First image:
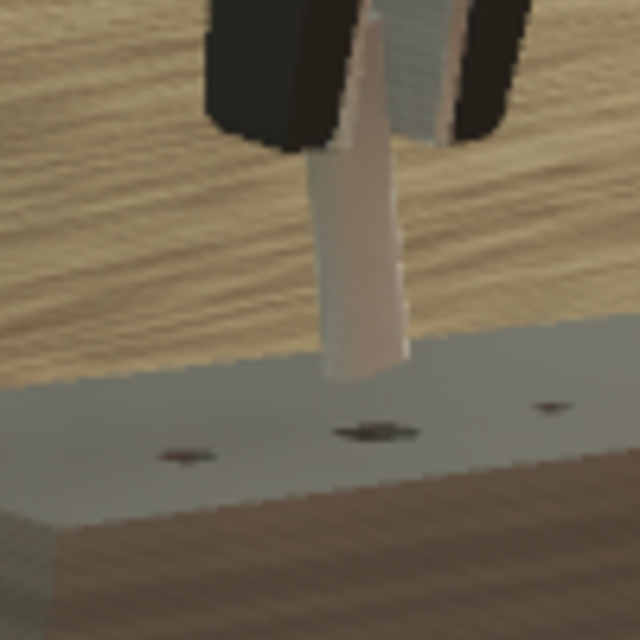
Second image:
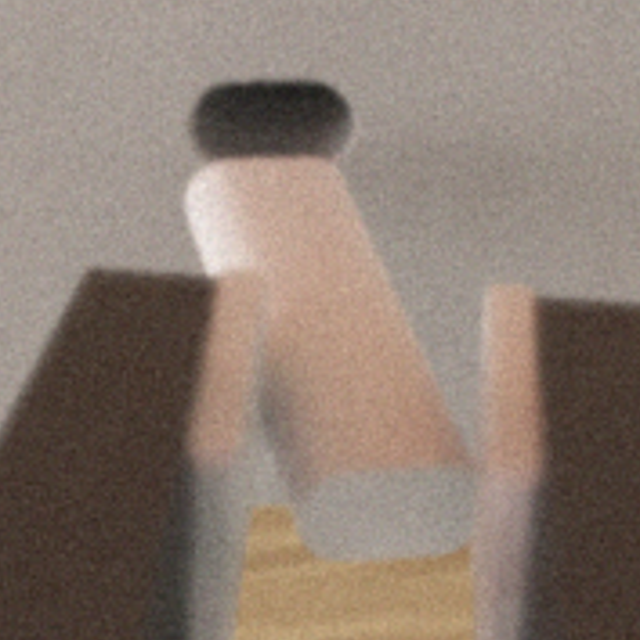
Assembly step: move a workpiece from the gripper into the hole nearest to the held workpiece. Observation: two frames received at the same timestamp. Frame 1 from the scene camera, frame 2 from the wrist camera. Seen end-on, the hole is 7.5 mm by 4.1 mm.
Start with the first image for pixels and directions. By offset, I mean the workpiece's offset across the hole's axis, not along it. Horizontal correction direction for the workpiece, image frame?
right

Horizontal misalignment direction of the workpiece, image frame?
left

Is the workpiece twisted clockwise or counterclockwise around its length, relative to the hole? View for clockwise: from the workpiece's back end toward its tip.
Clockwise

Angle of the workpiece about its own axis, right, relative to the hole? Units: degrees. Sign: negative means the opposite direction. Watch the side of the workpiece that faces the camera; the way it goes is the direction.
-5

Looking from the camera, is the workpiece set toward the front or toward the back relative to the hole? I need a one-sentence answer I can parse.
It is set toward the back.

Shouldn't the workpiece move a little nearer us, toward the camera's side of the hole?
Yes

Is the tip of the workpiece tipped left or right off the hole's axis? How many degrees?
Right, 12°

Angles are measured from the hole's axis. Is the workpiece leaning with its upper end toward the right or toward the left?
Its upper end is leaning toward the left.

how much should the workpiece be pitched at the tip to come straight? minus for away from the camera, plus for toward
+8°

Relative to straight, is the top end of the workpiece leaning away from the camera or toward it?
It leans 8 degrees toward the camera.
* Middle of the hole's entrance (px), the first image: [375, 431]
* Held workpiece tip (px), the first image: [367, 365]
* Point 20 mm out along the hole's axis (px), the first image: [412, 163]
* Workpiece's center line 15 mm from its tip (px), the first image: [349, 170]
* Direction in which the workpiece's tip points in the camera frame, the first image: [0.10, 0.91, 0.41]
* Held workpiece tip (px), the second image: [265, 197]
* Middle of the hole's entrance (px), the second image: [273, 125]
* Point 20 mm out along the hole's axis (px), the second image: [242, 309]
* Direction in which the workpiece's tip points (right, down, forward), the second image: [-0.20, -0.38, 0.90]
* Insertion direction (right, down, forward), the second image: [0.04, -0.32, 0.95]
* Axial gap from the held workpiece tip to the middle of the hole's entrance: 4.6 mm
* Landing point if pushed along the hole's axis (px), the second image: [272, 158]
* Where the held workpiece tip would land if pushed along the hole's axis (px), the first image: [358, 425]

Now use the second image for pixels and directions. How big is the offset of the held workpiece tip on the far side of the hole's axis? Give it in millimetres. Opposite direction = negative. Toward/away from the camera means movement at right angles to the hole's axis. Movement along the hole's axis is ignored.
1.7
